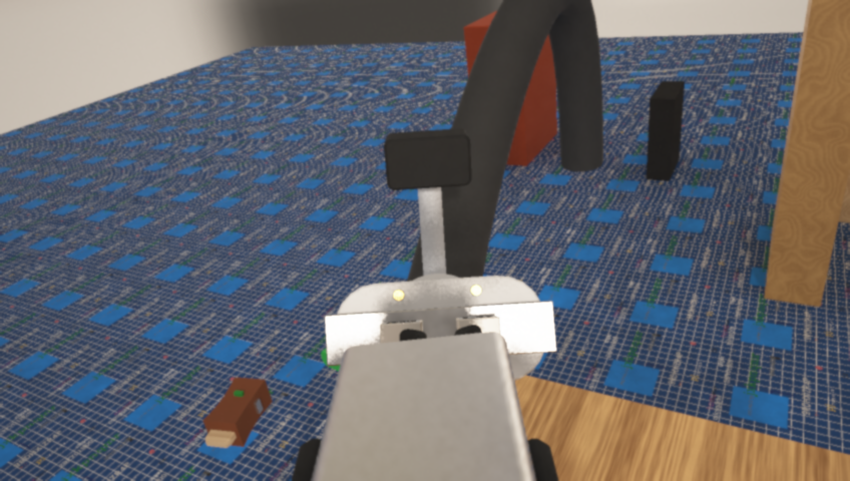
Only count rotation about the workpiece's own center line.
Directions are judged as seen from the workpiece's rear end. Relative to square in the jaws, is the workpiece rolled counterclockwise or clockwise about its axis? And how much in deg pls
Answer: counterclockwise, 7°

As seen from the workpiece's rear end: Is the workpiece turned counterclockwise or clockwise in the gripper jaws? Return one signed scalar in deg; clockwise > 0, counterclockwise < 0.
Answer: -7

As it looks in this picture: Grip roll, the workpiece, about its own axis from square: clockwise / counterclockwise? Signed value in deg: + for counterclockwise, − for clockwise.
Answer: 7
